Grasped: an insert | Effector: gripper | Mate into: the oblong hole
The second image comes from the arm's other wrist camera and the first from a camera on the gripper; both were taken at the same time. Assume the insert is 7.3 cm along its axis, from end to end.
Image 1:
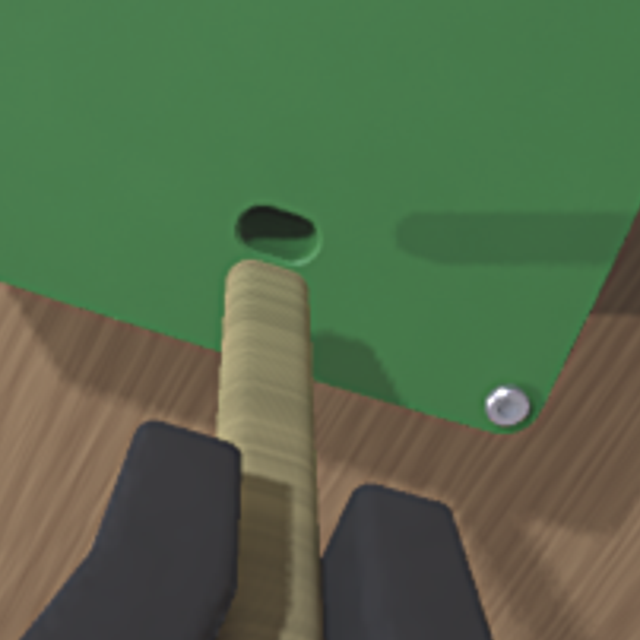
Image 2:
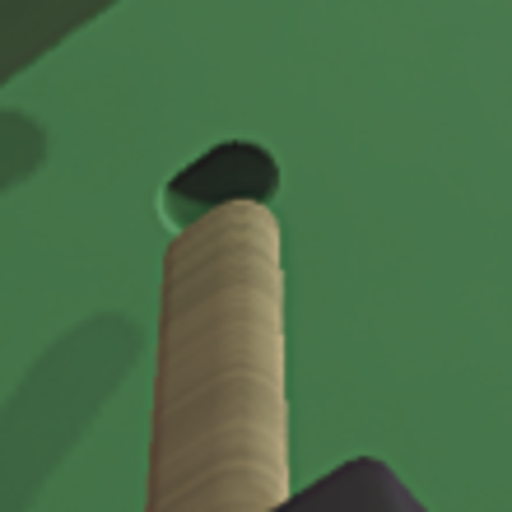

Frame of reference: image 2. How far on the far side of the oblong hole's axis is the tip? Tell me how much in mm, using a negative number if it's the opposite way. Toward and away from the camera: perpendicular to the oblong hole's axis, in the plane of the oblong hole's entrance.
-1
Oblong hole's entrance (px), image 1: (278, 235)
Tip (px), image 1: (267, 287)
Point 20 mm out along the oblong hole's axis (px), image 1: (278, 306)
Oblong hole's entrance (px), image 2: (217, 190)
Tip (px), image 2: (221, 248)
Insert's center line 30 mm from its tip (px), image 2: (217, 433)
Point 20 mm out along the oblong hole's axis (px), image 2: (214, 292)
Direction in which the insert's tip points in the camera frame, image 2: [0.00, -0.33, 0.95]
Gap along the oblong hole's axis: 14 mm
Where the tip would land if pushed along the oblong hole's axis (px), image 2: (222, 177)
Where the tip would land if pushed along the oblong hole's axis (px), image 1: (268, 237)
